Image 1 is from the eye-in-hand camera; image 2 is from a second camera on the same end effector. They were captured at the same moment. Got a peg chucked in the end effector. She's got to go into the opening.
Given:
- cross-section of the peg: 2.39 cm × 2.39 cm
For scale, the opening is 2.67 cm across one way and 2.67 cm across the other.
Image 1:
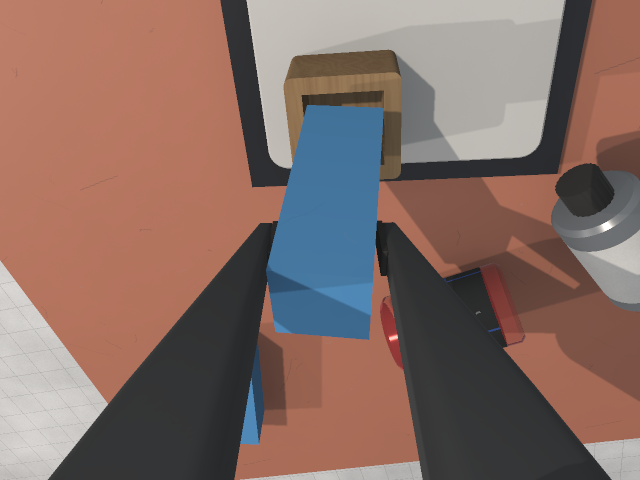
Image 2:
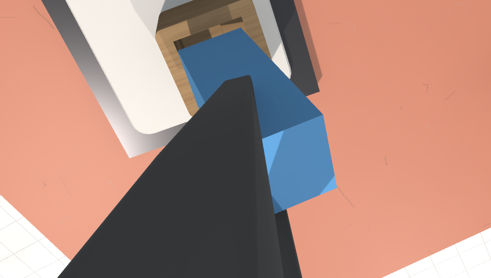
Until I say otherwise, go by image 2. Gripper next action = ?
Swing the peg's tail end 11° left and 2° closer to the camera, pivoting on its leading end. Twist it 4° counterclockwise, as seen from its tail end. Then push it straight in.
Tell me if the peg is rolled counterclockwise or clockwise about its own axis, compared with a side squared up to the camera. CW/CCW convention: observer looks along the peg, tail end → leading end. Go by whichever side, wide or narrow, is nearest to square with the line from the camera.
Clockwise
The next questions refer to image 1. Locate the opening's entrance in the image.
[344, 131]
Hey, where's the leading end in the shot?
[345, 138]
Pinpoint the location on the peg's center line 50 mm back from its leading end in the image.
[328, 249]
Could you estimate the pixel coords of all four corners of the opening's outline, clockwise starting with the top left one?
[301, 95], [383, 90], [384, 164], [308, 168]
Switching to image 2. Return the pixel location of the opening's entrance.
[219, 61]
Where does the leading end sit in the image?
[218, 68]
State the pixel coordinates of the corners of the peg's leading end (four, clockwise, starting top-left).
[177, 50], [240, 27], [256, 84], [198, 107]
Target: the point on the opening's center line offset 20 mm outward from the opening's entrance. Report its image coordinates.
[222, 82]
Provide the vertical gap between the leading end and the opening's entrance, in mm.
7.4 mm
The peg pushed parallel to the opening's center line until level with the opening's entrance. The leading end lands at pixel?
[217, 61]
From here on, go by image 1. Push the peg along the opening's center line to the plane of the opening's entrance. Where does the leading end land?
[345, 129]
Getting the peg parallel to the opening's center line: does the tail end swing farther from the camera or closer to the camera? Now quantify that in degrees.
Closer, 11°
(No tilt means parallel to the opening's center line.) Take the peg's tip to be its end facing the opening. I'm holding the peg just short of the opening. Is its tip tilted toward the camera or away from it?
Toward the camera.
